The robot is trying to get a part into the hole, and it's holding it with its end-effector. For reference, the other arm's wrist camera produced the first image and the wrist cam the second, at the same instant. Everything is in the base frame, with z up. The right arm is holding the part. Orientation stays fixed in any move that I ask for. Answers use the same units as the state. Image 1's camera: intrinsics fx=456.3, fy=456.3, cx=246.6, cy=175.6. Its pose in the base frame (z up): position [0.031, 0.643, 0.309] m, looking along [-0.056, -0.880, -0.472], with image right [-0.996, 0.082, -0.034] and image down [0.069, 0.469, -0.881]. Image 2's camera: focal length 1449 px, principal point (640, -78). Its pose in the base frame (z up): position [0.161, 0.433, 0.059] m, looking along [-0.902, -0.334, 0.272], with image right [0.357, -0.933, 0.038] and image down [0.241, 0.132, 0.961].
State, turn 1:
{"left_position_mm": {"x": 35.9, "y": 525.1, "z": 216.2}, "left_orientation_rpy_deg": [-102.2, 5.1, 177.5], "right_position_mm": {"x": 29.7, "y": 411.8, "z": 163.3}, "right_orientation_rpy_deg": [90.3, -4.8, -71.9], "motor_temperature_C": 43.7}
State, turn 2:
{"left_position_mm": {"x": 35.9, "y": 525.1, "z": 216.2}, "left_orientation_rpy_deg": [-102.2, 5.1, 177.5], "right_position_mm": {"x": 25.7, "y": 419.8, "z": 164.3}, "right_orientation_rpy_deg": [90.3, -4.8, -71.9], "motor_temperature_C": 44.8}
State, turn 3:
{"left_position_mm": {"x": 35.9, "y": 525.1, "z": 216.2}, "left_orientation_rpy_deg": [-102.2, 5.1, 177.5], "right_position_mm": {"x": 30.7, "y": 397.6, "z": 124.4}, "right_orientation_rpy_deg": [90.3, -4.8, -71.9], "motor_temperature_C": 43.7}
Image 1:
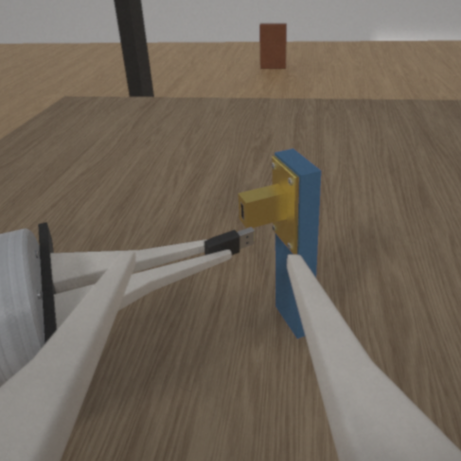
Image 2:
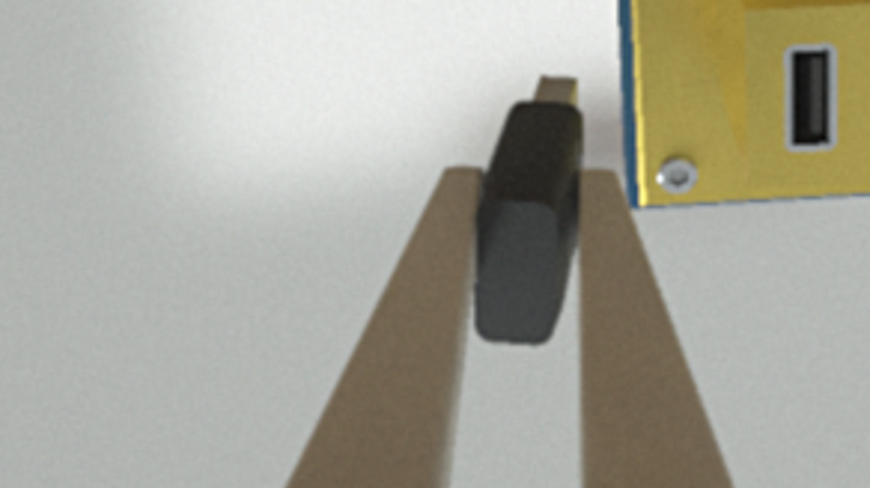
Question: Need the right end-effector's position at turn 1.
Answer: {"x": 29.7, "y": 411.8, "z": 163.3}
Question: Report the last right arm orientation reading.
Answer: [90.3, -4.8, -71.9]
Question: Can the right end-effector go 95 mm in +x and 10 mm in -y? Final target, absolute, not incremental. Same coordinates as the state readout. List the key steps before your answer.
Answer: Now at {"x": 30.7, "y": 397.6, "z": 124.4}
Move by {"x": 95.0, "y": -10.0, "z": 0.0}
x: 30.7 + 95.0 = 125.7
y: 397.6 - 10.0 = 387.6
z: 124.4 + 0.0 = 124.4
Final answer: {"x": 125.7, "y": 387.6, "z": 124.4}
